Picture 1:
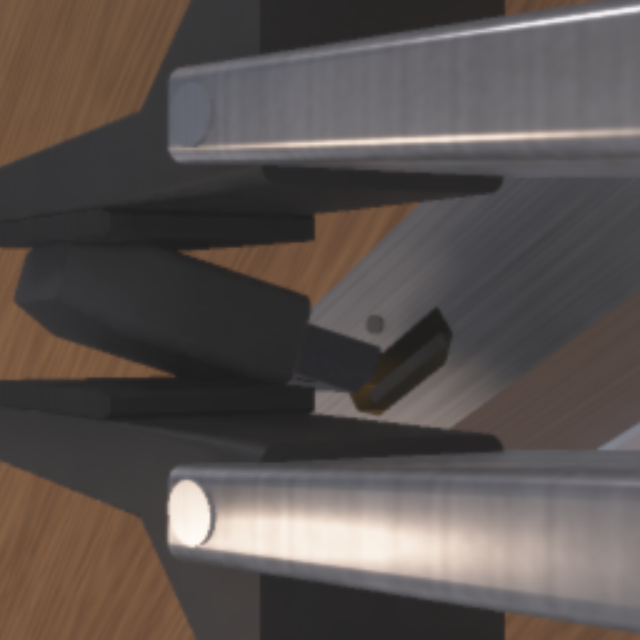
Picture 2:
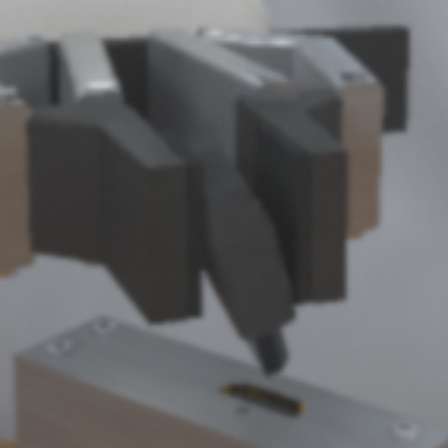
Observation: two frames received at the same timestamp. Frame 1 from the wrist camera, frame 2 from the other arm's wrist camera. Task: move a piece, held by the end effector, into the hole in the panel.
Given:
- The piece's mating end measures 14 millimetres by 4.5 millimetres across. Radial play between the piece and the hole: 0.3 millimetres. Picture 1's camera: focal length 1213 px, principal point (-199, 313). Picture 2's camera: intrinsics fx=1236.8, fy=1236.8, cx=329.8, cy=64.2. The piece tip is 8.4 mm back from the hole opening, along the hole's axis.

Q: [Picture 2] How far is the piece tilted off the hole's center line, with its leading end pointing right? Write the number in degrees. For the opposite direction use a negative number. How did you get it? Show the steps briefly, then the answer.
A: Leading end at (265, 345)
30 mm back along its center line: (215, 178)
If it were straight, that would be at (266, 150)
The difference has a component of 49.6 px left
At about 7.14 px/mm, that's 49.6 / 7.14 = 6.9 mm
Its rear end leans asin(6.9 / 30) = 13° that way, so its leading end points right
Answer: 13

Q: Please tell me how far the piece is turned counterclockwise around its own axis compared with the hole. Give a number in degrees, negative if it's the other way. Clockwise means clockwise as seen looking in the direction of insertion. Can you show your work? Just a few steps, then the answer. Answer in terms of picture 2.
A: Across its leading end, its midline runs from (251, 351) to (279, 339)
Matched to the hole, that would run from (256, 355) to (273, 336)
So it's rolled about 35° clockwise
Answer: -35

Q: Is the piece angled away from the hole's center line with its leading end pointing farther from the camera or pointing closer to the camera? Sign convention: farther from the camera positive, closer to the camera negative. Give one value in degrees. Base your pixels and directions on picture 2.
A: 16
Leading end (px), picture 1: (333, 370)
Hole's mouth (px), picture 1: (400, 368)
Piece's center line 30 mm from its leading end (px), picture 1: (53, 277)
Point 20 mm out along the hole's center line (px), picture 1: (235, 371)
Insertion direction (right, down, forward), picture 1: [0.94, 0.00, 0.33]
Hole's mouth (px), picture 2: (264, 398)
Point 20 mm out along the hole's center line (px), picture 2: (265, 271)
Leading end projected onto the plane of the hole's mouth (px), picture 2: (264, 398)
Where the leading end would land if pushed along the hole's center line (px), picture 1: (400, 368)
